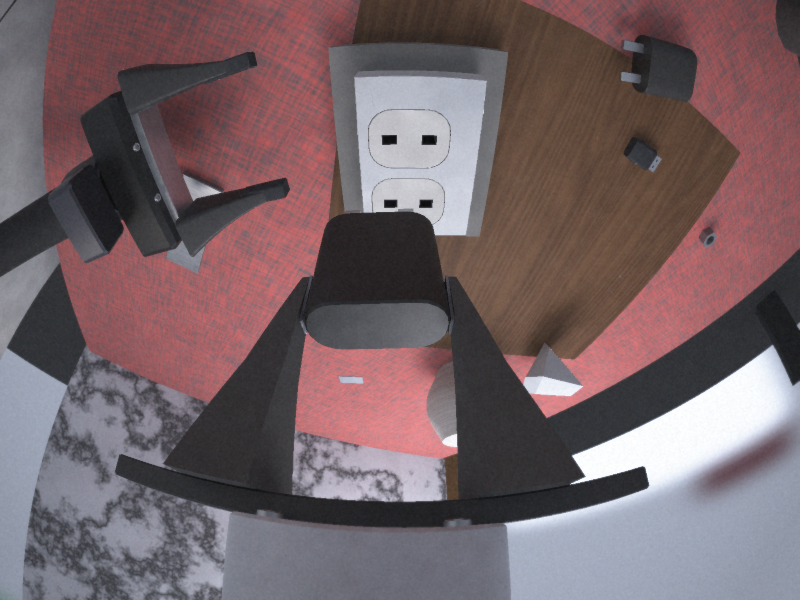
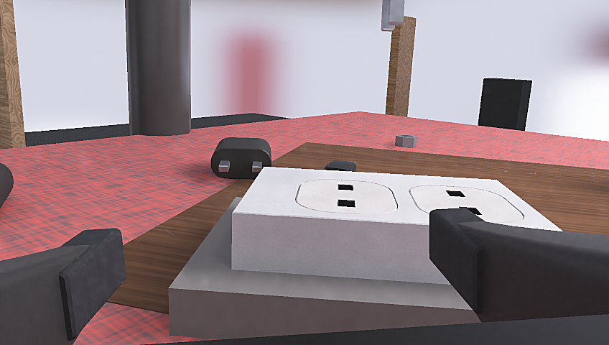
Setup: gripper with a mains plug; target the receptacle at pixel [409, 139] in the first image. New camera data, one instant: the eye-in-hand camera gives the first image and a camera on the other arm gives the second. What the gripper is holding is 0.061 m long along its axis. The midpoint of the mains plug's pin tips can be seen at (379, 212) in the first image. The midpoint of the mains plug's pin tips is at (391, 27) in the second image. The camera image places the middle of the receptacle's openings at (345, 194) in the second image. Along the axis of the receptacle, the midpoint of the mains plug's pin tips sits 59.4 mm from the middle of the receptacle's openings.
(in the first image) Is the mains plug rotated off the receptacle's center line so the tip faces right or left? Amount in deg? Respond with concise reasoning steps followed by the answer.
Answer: Tip at (379, 212)
50 mm back along its center line: (377, 299)
If it were straight, that would be at (373, 302)
The difference has a component of 4.5 px right
At about 3.24 px/mm, that's 4.5 / 3.24 = 1.4 mm
Its tail end leans asin(1.4 / 50) = 2° that way, so its tip points left
So: Left, 2 degrees

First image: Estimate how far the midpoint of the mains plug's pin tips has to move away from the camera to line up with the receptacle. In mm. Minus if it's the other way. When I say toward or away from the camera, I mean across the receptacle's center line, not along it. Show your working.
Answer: The first image: tip at (379, 212), receptacle at (409, 139)
The second image: tip at (391, 27), receptacle at (345, 194)
Let g be the gap along the axis, d the offset away from the first image's camera, and s the offset to the right in the first image
s ≈ -14.1 mm
In the first image it looks 29.4 mm out along the axis: 0.35 g + 0.93 d + 0.1 s = 29.4
In the second image it looks 53.4 mm out along the axis: 0.96 g + 0.01 d + 0.27 s = 53.4
Solving: g = 59.5 mm, d = 10.7 mm
So: -10.7

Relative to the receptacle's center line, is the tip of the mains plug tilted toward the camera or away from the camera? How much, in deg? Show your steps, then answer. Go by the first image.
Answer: If it were straight, the mains plug would be seen about 33° from end-on
It's seen about 32° from end-on
Its tail end leans 33 - 32 = 1° toward the camera, so its tip points away from the camera
So: Away, 1 degree

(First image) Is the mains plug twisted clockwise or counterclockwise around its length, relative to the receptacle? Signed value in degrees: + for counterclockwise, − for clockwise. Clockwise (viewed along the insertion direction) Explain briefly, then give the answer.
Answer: Across its tip, its midline runs from (346, 214) to (413, 212)
Matched to the receptacle, that would run from (346, 214) to (413, 212)
So it's rolled about 0°
So: 0
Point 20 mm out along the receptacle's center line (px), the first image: (410, 153)
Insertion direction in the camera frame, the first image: [-0.01, -0.75, 0.66]
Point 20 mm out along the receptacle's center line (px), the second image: (349, 141)
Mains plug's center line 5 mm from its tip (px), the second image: (392, 11)
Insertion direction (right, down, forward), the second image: [-0.04, 0.97, 0.23]
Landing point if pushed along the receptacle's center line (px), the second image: (376, 207)
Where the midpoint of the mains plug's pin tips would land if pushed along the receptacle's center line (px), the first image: (384, 156)
